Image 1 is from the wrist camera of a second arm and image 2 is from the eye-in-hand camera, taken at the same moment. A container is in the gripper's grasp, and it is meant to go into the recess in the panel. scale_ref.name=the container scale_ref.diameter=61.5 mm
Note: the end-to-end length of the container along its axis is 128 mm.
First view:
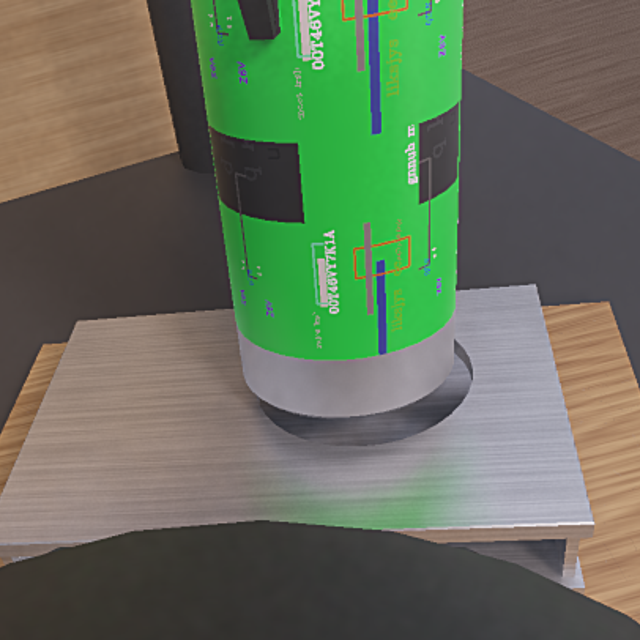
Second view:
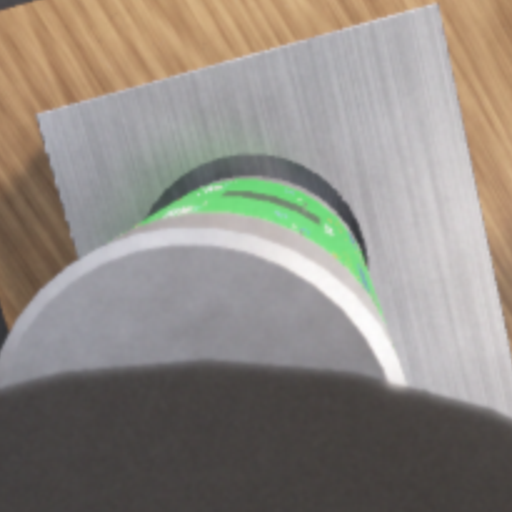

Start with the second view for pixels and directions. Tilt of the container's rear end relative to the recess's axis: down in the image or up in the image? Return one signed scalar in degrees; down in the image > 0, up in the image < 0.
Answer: 0
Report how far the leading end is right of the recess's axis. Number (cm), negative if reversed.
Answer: 0.0
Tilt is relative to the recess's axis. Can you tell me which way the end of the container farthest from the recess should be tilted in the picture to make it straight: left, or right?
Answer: Right
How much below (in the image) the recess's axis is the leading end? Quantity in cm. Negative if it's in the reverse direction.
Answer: 0.4
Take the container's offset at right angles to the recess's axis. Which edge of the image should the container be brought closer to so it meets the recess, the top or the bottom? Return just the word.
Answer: top
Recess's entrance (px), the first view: (362, 375)
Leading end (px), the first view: (347, 365)
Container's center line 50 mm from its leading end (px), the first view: (337, 197)
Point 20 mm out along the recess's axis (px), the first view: (357, 318)
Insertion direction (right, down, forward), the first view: [0.15, 0.72, 0.68]
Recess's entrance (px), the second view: (250, 274)
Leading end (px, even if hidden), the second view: (251, 292)
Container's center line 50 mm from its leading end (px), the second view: (236, 332)
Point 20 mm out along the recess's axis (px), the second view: (253, 287)
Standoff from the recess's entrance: 0.3 cm
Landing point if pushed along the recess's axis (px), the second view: (250, 290)
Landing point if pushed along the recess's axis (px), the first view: (348, 374)
